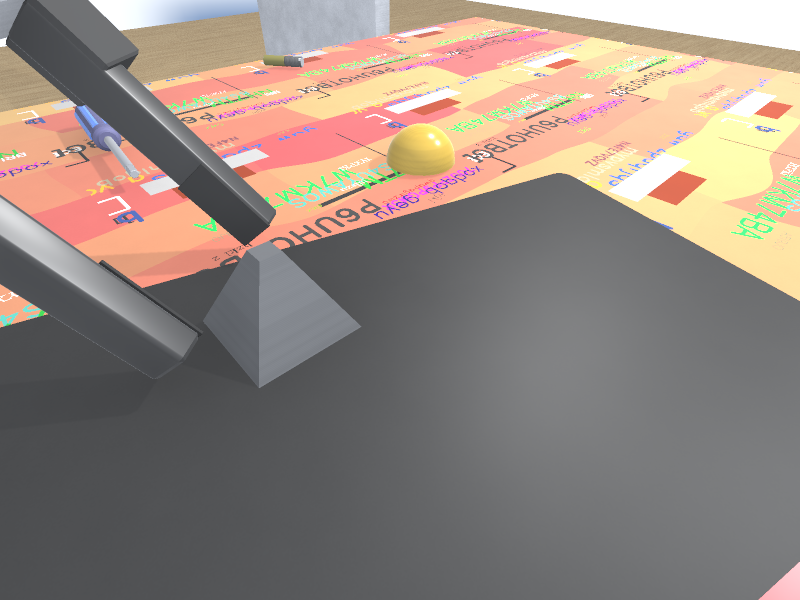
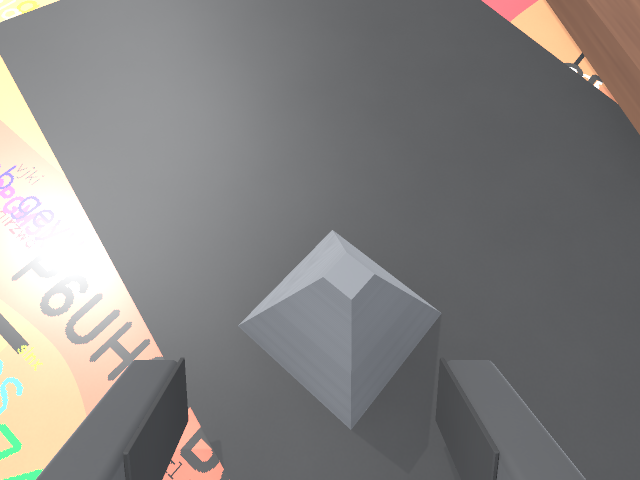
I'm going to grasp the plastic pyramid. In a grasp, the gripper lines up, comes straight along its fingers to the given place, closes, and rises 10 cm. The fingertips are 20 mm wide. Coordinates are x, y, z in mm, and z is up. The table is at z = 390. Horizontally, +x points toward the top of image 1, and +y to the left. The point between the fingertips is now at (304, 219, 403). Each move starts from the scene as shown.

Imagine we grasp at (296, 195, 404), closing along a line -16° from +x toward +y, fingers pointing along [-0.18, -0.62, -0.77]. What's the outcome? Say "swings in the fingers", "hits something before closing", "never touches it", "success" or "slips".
slips

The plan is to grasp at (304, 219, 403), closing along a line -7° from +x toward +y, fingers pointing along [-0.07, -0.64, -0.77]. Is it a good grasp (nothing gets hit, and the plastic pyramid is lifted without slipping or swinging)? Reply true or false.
false

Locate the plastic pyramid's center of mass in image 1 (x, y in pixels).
(276, 303)

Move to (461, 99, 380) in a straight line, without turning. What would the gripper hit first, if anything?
The plastic pyramid
